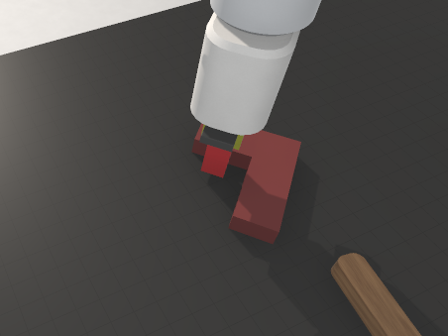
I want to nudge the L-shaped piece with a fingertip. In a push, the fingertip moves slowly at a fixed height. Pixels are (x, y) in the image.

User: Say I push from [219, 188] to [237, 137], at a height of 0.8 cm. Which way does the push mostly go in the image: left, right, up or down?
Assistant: up

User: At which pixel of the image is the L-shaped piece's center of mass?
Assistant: [252, 168]

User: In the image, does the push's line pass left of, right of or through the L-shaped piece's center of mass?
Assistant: Left of it

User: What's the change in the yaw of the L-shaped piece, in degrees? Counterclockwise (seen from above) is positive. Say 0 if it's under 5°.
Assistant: -17
